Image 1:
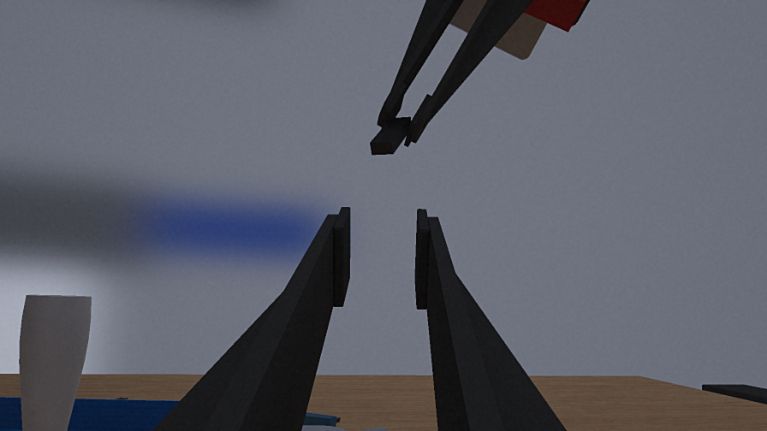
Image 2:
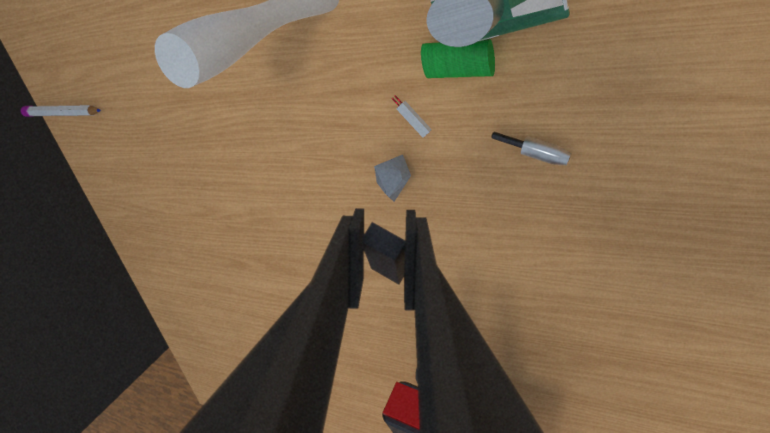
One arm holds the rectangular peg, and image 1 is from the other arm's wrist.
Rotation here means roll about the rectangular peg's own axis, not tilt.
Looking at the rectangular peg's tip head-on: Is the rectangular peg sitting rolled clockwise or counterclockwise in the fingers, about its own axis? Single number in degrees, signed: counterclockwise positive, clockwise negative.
29
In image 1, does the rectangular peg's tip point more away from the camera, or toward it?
toward
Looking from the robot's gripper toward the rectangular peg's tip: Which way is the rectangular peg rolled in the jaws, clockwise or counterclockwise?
clockwise
